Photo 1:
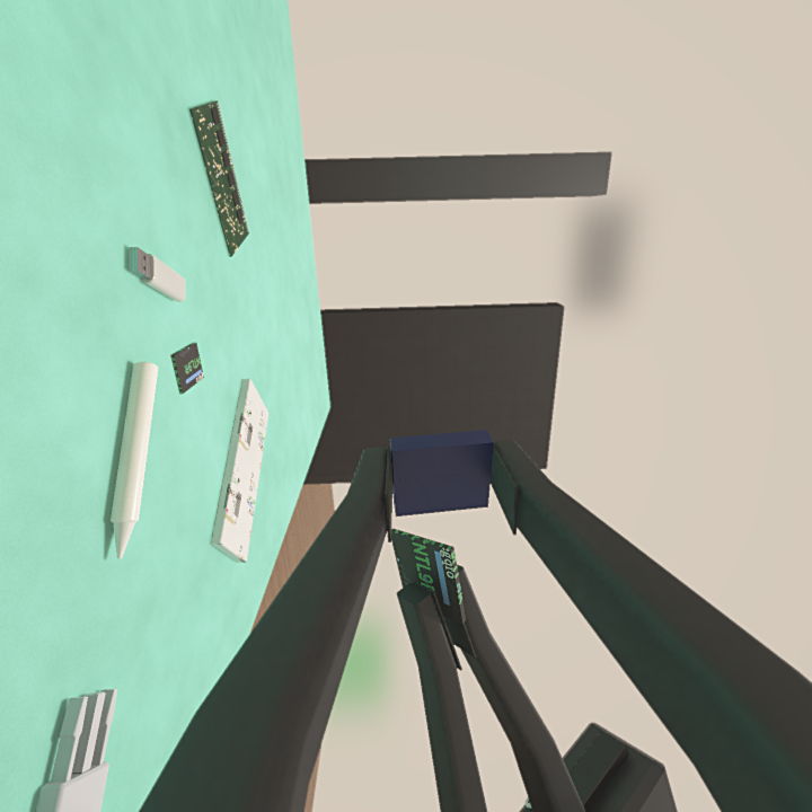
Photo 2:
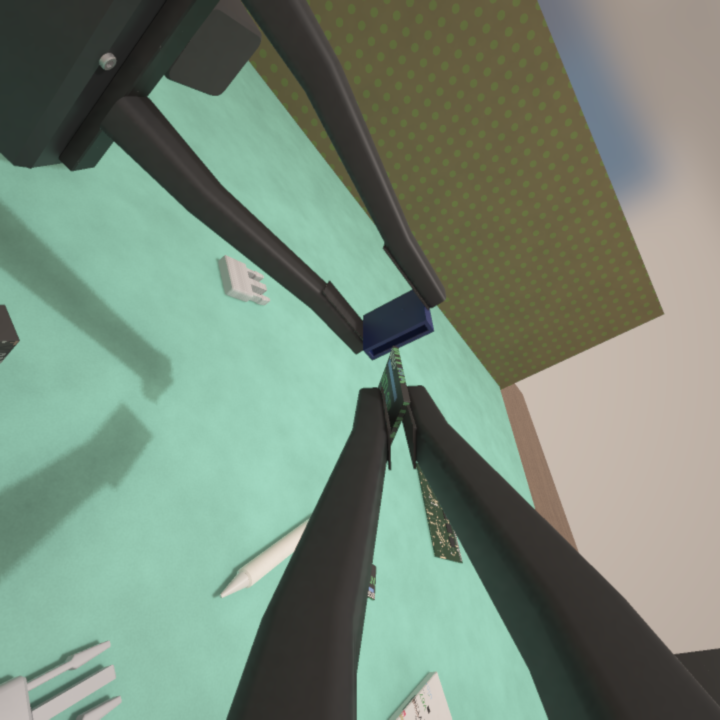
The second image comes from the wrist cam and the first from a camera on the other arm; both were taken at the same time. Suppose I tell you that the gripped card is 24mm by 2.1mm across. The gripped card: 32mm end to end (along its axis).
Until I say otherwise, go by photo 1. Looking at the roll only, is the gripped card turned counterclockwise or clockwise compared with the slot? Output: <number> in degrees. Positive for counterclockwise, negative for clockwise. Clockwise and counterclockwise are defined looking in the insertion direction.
41

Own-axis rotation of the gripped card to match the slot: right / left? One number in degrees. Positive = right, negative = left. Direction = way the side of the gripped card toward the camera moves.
41

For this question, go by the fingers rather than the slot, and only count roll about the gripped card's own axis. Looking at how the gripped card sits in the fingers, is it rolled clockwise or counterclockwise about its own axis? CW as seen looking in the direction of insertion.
clockwise

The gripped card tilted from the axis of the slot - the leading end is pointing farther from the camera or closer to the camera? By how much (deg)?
6° farther

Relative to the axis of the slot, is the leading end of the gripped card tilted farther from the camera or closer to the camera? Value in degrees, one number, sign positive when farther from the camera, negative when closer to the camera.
6

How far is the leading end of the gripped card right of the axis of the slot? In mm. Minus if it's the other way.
-6.4

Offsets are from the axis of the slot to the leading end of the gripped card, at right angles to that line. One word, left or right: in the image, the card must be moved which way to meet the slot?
right

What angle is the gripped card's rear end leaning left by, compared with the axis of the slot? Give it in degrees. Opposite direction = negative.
-9

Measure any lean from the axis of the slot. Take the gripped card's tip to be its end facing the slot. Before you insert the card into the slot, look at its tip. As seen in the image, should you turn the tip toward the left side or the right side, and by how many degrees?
The right side, 9 degrees

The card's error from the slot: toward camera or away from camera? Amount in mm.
Toward camera, 0.8 mm.
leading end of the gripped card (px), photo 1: x=420, y=538
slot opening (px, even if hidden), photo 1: x=440, y=504
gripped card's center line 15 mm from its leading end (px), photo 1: x=427, y=573
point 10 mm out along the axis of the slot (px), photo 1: x=439, y=528
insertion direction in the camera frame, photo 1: [-0.02, -0.87, -0.49]
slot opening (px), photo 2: x=397, y=341
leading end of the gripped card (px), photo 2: x=385, y=372
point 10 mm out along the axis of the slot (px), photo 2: x=399, y=358
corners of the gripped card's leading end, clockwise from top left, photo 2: x=392, y=345, x=398, y=346, x=379, y=397, x=374, y=396
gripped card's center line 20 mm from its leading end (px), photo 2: x=390, y=406
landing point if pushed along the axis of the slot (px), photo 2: x=384, y=348
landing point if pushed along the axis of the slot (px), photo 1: x=419, y=506

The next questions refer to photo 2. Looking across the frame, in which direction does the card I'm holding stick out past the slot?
To the left.

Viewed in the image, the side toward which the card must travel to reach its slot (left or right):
Right
